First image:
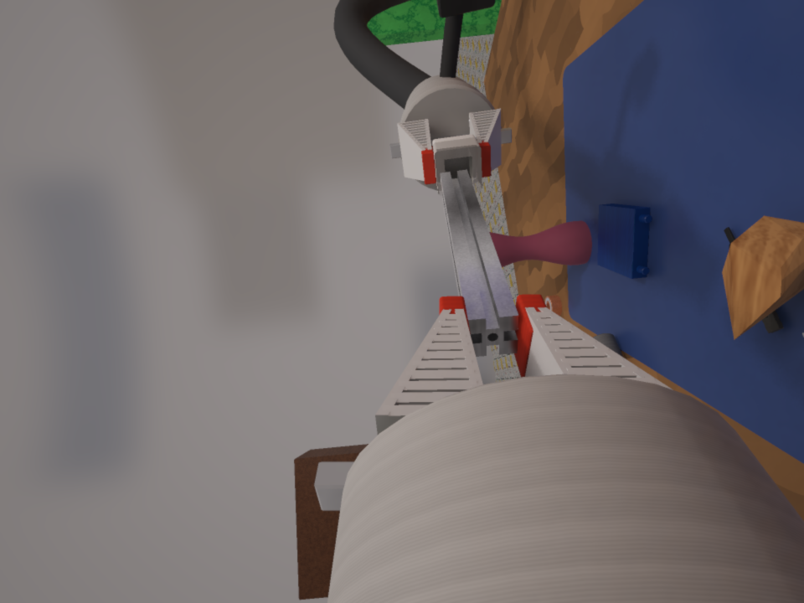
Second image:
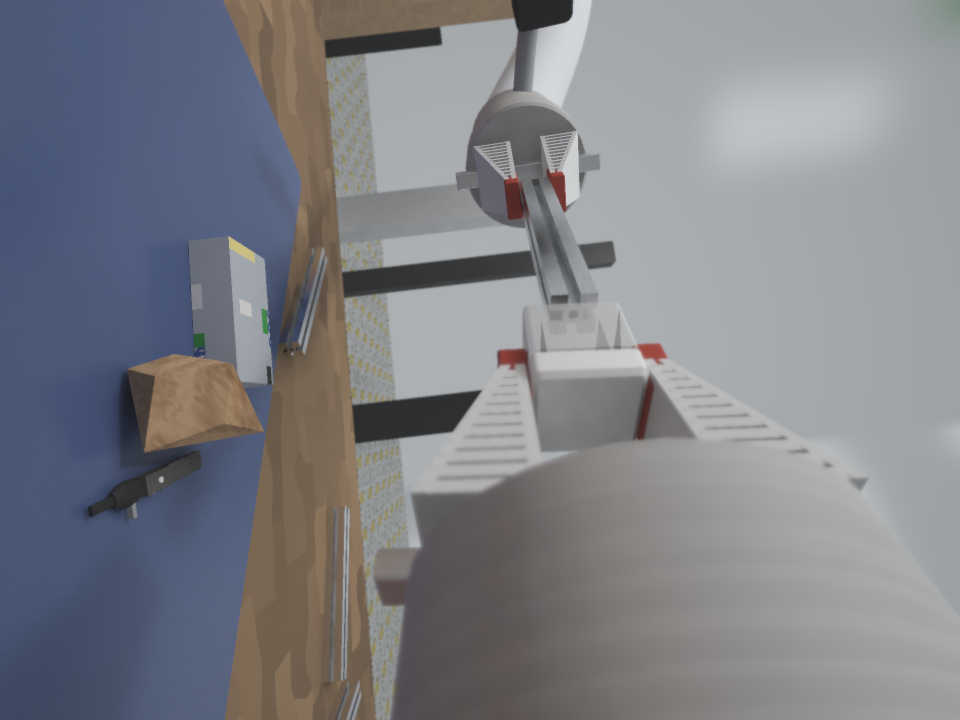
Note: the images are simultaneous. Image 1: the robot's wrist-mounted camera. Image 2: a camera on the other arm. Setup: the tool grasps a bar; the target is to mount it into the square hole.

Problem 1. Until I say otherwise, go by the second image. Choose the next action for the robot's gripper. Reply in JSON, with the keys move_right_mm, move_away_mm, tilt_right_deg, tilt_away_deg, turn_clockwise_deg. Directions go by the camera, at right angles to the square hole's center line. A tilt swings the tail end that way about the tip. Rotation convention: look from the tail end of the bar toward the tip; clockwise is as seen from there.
{"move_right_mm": -3.8, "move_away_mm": -2.4, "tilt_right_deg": 1, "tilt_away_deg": -1, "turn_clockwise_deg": 0}
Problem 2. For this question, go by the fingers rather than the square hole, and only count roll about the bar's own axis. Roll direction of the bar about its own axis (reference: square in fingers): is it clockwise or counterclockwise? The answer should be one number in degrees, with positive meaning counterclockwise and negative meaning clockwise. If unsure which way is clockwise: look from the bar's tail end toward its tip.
5
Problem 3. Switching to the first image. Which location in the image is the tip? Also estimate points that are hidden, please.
[454, 184]
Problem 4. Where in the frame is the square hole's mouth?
[458, 171]
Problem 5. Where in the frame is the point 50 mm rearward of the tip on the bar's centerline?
[463, 222]
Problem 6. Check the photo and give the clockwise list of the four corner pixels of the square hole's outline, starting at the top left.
[444, 159], [472, 156], [473, 183], [446, 186]
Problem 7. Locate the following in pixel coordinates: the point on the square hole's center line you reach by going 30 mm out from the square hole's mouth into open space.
[464, 188]
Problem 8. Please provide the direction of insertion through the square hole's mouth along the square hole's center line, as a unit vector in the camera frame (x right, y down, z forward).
[0.02, -0.55, 0.84]
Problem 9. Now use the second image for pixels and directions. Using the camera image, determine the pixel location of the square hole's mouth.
[568, 343]
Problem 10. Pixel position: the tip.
[573, 314]
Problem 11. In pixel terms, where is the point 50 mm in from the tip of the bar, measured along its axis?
[553, 252]
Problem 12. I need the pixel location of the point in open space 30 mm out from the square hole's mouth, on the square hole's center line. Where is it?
[555, 293]
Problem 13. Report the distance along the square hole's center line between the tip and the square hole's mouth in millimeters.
17.6 mm
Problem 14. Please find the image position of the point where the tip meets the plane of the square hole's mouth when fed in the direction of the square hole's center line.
[582, 346]
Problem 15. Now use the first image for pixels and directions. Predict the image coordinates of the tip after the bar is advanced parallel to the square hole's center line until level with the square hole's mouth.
[451, 174]
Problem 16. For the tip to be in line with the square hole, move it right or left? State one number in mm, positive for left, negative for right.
-4.4
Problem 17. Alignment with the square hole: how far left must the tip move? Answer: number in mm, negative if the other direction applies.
-4.4
